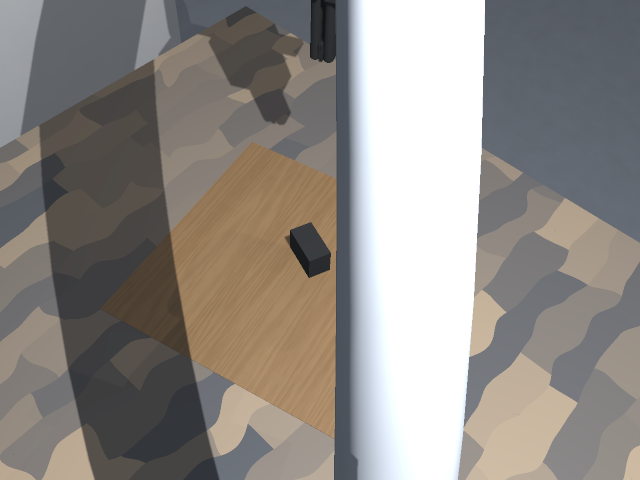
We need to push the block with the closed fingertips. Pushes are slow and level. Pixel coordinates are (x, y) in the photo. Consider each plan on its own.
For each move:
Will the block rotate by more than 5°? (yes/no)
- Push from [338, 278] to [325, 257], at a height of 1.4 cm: yes
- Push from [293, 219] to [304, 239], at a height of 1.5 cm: no
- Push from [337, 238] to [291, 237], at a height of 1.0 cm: yes
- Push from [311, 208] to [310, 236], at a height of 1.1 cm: no
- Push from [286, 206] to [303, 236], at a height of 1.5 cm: no
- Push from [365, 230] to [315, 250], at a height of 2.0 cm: yes
